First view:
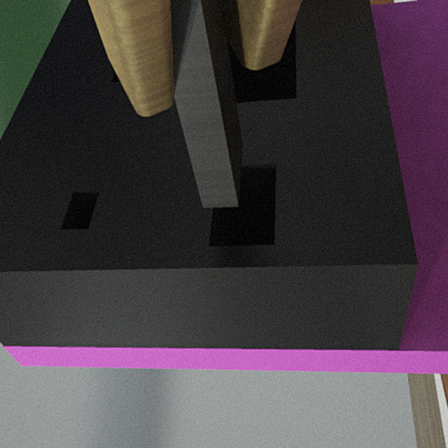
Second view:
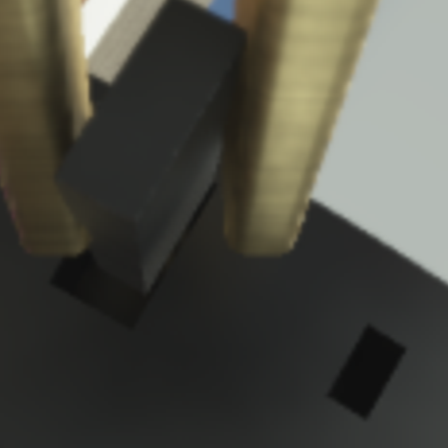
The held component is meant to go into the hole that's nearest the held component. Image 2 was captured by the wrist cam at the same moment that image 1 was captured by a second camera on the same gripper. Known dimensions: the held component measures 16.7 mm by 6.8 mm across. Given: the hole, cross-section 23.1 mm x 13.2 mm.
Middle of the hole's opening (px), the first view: (244, 202)
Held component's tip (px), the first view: (224, 176)
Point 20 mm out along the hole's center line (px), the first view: (231, 129)
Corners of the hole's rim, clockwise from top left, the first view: (218, 166), (276, 163), (274, 244), (208, 246)
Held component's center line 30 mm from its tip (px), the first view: (196, 40)
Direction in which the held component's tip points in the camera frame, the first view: [0.17, 0.63, 0.76]
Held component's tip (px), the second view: (155, 224)
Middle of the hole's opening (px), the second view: (133, 232)
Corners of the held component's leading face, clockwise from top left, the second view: (165, 156), (212, 182), (145, 294), (99, 268)
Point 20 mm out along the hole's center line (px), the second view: (128, 205)
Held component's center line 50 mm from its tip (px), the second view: (153, 110)
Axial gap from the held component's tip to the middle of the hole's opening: 9 mm
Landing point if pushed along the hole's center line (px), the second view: (156, 236)
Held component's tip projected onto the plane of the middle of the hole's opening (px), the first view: (230, 207)
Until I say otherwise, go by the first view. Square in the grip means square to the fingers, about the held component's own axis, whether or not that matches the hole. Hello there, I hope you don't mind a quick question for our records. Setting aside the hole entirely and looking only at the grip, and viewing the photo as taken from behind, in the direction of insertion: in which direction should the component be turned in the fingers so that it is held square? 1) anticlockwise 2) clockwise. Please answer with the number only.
1
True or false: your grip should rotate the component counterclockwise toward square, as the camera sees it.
True
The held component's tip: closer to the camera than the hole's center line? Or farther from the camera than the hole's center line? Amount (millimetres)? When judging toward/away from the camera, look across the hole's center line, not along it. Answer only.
Closer, 1 mm
